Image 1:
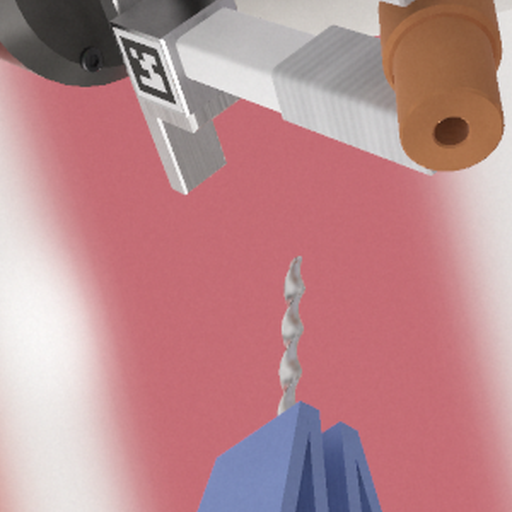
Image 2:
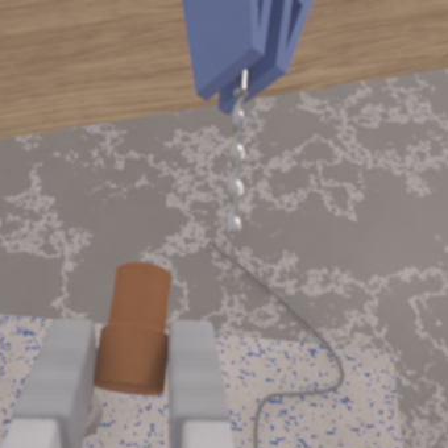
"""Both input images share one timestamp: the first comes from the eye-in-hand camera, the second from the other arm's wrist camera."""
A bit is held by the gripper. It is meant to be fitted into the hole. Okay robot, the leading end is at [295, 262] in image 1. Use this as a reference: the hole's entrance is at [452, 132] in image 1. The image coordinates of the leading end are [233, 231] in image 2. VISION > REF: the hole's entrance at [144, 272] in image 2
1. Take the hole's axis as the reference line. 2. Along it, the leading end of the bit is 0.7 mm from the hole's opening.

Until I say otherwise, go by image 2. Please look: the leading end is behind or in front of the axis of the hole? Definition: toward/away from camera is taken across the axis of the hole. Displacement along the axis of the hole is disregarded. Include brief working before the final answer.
Image 2: leading end at [233, 231], hole at [144, 272]
Image 1: leading end at [295, 262], hole at [452, 132]
Let g be the gap along the axis, d the offset away from image 2's camera, and s the offset to the right in image 2
s ≈ 19.1 mm
In image 2 it looks 10.7 mm out along the axis: 0.93 g - 0.36 d + 0.03 s = 10.7
In image 1 it looks -26.4 mm across the axis (right is positive): 1.0 d = -26.4
Solving: g = 0.7 mm, d = -26.4 mm
So: In front
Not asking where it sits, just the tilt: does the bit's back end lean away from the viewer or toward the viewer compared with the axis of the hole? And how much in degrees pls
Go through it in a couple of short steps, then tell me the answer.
Leading end at [233, 231]
30 mm back along its center line: [240, 105]
If it were straight, that would be at [243, 108]
The difference has a component of 3.1 px toward the viewer
At about 3.33 px/mm, that's 3.1 / 3.33 = 0.9 mm
Its back end leans asin(0.9 / 30) = 2° that way, so its leading end points away from the viewer
So: Toward, 2°
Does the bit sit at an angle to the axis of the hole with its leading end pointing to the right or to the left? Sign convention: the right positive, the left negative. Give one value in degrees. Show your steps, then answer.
Leading end at [233, 231]
30 mm back along its center line: [240, 105]
If it were straight, that would be at [243, 108]
The difference has a component of 3.8 px to the left
At about 4.58 px/mm, that's 3.8 / 4.58 = 0.8 mm
Its back end leans asin(0.8 / 30) = 2° that way, so its leading end points to the right
So: 2
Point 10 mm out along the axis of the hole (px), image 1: [458, 182]
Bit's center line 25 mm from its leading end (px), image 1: [290, 387]
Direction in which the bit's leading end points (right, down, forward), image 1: [0.03, -0.81, 0.59]
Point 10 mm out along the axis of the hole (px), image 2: [148, 237]
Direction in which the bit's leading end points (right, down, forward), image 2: [-0.09, 0.97, -0.24]
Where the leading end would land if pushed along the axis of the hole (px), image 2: [232, 234]
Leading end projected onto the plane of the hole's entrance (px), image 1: [295, 259]
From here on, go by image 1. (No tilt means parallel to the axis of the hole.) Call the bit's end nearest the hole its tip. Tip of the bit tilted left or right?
Right
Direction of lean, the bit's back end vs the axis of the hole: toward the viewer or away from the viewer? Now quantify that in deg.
Toward, 1°
